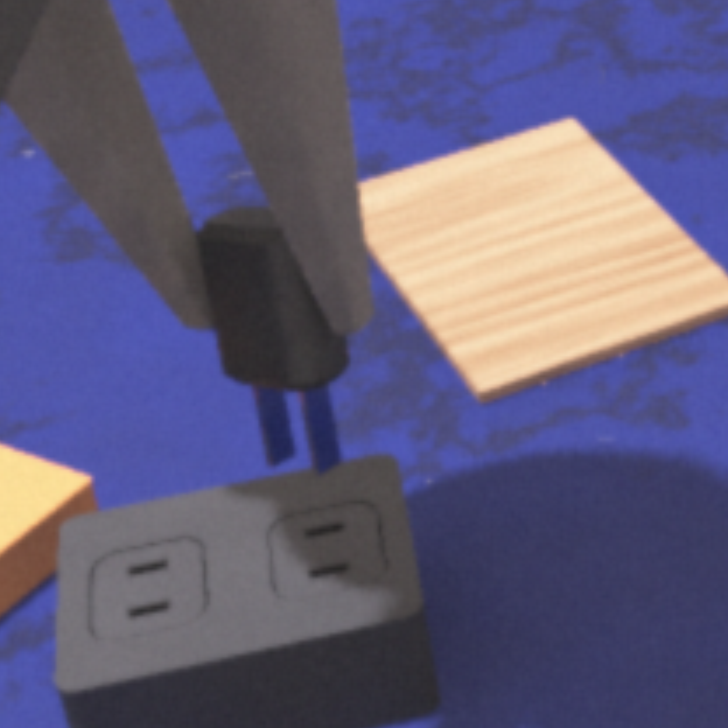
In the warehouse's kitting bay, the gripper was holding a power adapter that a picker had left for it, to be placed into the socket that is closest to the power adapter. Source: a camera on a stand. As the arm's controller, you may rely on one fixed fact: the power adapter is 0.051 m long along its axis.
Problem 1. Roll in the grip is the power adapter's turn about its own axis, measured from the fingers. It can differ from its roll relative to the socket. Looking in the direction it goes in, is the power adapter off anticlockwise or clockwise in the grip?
clockwise
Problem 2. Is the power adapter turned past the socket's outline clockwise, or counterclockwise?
counterclockwise
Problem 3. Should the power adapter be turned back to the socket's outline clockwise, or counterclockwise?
clockwise
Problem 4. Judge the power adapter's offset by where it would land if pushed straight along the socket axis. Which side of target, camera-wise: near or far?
Far.
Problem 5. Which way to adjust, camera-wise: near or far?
Near.
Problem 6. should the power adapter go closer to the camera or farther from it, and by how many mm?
closer to the camera, 7 mm
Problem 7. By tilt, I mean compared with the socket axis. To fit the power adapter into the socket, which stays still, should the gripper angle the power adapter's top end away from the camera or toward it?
Angle the top end 16 degrees toward the camera.
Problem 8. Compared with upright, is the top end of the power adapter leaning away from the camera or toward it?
away
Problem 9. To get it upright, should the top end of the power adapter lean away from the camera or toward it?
toward
